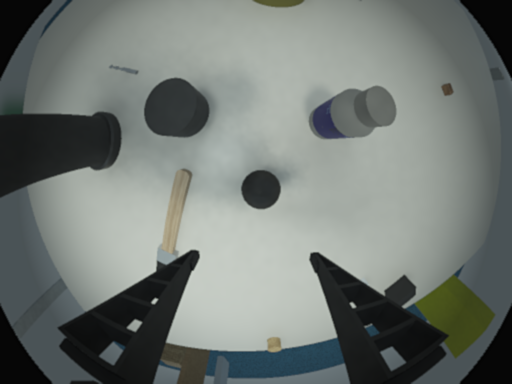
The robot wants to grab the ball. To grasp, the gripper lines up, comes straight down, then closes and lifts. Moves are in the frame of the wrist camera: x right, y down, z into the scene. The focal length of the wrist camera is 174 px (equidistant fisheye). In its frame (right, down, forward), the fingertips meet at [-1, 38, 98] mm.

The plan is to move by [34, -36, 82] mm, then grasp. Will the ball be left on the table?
Yes

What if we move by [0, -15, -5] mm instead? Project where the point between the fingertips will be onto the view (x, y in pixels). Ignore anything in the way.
[254, 235]

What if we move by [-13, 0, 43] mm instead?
[239, 238]

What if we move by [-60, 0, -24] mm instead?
[142, 263]

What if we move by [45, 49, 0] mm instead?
[316, 314]

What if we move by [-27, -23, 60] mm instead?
[226, 209]

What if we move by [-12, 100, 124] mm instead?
[247, 288]

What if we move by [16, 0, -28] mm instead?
[290, 278]

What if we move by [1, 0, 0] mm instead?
[256, 257]
